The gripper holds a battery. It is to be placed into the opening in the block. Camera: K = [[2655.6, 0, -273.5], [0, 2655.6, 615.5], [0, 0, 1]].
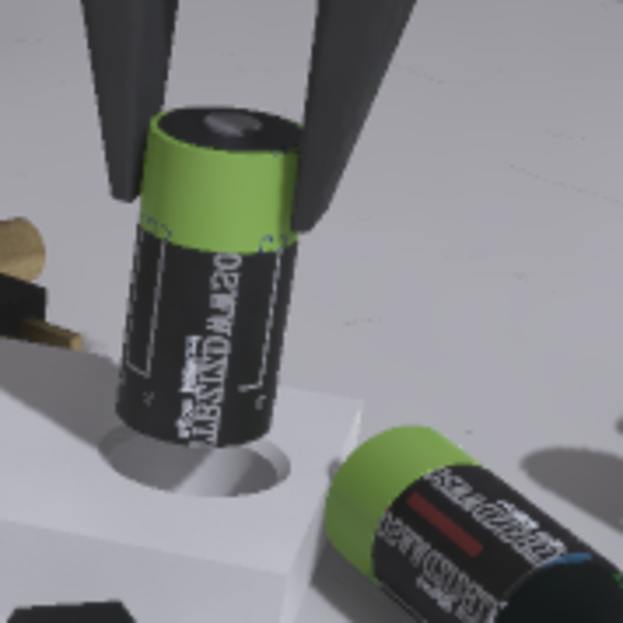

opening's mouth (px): (194, 456)
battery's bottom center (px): (193, 417)
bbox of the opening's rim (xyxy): [110, 422, 278, 491]
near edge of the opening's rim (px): (189, 490)
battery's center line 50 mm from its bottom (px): (231, 128)
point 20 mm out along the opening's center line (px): (208, 346)
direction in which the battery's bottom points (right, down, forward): [-0.04, 0.89, 0.46]
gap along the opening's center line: 7 mm
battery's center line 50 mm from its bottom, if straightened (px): (231, 128)
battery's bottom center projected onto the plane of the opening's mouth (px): (188, 455)

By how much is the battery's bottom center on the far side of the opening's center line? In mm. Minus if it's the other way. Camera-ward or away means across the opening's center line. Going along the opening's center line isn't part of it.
0
